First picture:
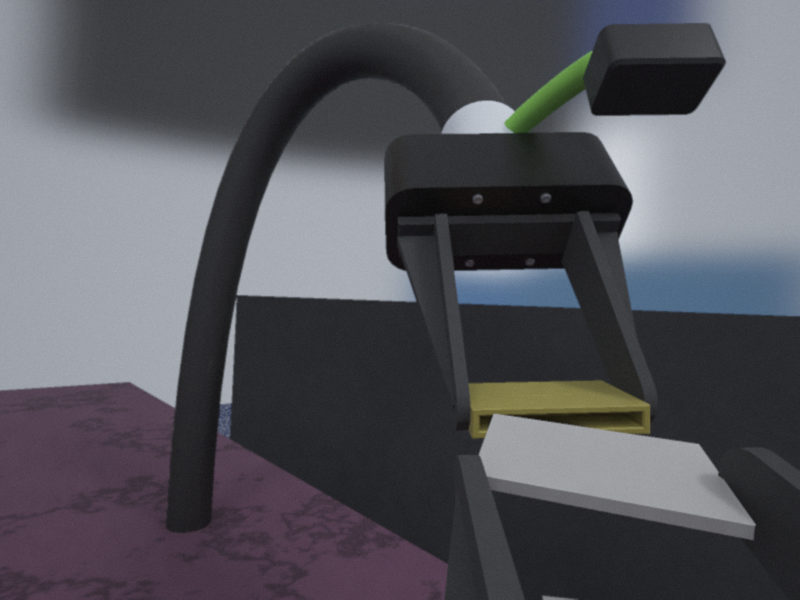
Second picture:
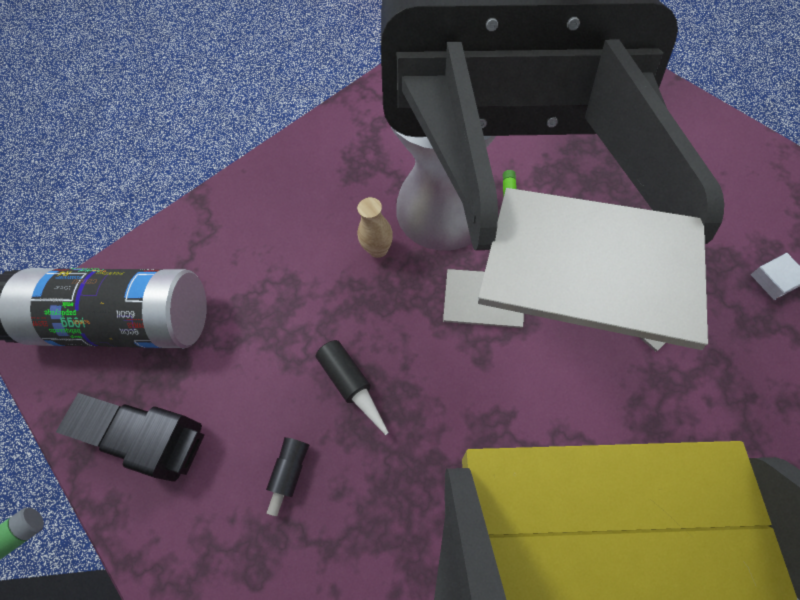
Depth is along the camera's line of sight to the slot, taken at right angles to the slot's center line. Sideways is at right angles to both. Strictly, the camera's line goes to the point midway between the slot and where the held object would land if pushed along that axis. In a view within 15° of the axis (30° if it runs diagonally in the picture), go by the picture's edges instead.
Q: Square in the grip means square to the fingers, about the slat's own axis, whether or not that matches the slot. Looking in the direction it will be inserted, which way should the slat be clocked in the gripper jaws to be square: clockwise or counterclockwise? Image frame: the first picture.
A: Counterclockwise

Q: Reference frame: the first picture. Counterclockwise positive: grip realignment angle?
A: +4.1°

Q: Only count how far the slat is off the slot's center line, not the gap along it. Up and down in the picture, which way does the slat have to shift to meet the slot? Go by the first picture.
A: Down

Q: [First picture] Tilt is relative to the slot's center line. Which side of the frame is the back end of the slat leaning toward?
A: Left

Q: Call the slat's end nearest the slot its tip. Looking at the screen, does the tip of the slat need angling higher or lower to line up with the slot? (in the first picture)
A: Lower

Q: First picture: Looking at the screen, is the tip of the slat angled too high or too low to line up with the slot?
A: Too high

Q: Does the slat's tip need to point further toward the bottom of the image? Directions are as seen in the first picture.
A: Yes

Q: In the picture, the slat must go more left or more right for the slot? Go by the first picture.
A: More right

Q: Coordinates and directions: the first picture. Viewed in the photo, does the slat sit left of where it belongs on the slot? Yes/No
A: Yes

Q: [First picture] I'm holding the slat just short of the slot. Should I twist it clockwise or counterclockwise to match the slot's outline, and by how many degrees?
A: Counterclockwise, 4.7 degrees.

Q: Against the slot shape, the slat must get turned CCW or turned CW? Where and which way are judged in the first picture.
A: CCW
